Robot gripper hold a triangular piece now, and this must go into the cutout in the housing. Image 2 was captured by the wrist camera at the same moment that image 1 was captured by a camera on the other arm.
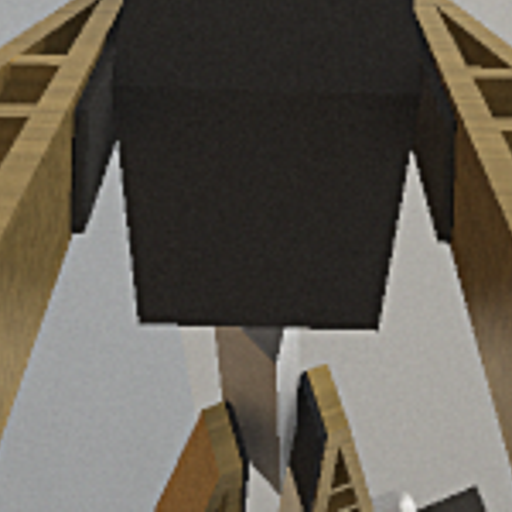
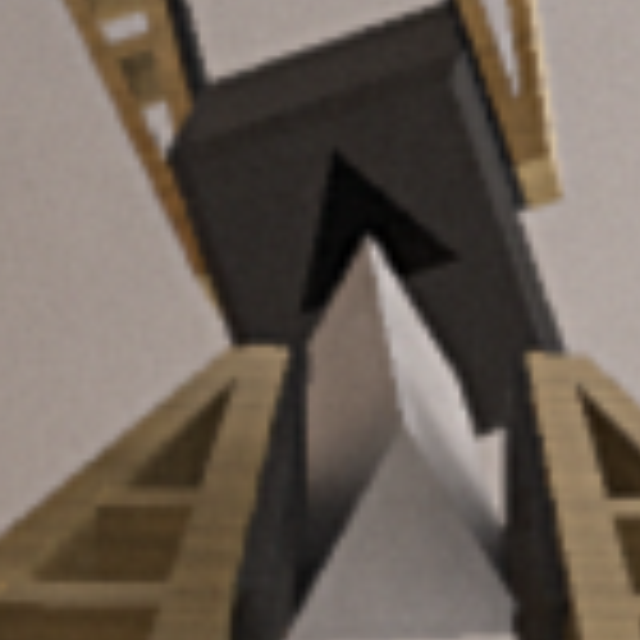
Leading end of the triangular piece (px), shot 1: (261, 310)
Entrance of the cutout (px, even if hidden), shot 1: (264, 225)
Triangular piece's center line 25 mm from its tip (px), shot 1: (265, 384)
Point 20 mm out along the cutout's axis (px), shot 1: (261, 299)
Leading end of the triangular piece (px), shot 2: (370, 335)
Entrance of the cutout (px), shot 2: (364, 240)
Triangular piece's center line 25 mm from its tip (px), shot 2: (384, 426)
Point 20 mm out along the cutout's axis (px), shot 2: (363, 292)
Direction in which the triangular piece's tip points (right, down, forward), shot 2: [-0.08, 0.02, 1.00]
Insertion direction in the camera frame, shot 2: [-0.04, 0.01, 1.00]
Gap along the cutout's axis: 2.74 cm
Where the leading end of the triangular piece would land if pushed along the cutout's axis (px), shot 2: (371, 258)
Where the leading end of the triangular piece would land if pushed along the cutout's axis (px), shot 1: (265, 212)
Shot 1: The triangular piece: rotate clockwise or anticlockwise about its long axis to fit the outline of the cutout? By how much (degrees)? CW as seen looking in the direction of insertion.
18° anticlockwise
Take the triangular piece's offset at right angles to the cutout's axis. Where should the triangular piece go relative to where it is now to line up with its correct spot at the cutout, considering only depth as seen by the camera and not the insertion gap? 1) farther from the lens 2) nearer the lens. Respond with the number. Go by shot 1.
2
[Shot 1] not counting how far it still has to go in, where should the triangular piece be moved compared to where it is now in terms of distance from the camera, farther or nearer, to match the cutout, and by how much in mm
nearer, 1.6 mm
